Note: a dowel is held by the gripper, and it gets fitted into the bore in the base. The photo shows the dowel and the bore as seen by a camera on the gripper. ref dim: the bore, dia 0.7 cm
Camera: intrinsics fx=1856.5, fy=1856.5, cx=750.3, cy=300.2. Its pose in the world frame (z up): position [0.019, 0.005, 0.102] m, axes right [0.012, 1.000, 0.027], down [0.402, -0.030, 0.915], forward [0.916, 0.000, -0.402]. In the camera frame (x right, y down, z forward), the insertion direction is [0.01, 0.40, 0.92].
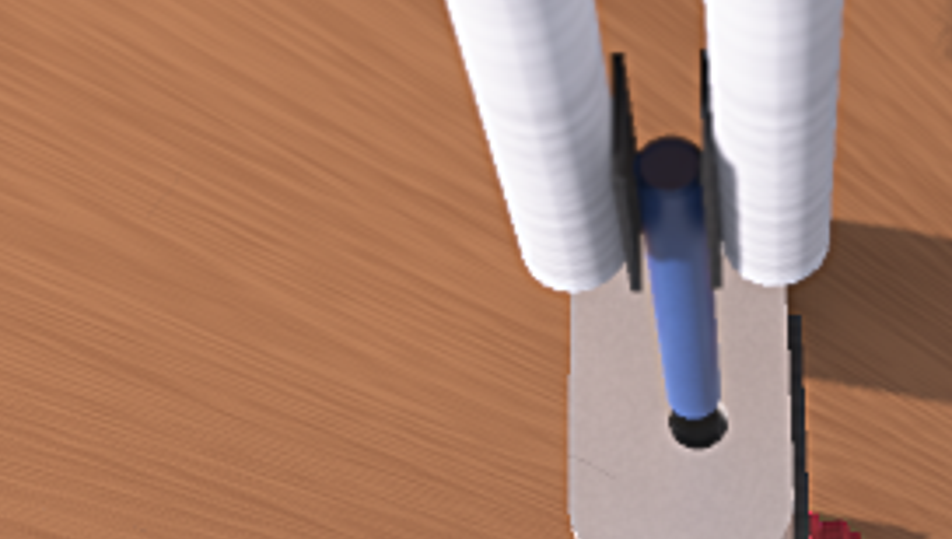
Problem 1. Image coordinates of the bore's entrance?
(698, 421)
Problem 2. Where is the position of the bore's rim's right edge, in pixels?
(728, 417)
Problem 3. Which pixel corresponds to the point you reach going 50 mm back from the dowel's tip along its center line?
(672, 192)
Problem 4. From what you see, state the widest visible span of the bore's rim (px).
60 px
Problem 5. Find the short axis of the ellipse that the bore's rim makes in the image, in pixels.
56 px
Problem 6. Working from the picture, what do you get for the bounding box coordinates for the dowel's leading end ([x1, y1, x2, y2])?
[672, 373, 716, 415]
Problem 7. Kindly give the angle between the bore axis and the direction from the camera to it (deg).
20.1 degrees
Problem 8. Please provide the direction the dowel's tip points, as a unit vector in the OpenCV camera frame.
[0.01, 0.40, 0.92]
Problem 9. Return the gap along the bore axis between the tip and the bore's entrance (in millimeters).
8.5 mm
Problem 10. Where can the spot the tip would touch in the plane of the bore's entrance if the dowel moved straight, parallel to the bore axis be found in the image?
(697, 420)
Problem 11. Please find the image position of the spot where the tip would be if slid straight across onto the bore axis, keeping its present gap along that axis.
(695, 395)
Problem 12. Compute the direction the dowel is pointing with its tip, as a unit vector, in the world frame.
[1.00, 0.00, 0.00]
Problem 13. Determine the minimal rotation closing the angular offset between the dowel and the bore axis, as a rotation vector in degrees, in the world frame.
[0, 0, 0]
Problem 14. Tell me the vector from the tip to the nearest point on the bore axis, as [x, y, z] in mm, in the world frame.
[0.0, 0.2, 0.1]
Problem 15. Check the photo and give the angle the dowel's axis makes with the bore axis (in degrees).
0.1 degrees
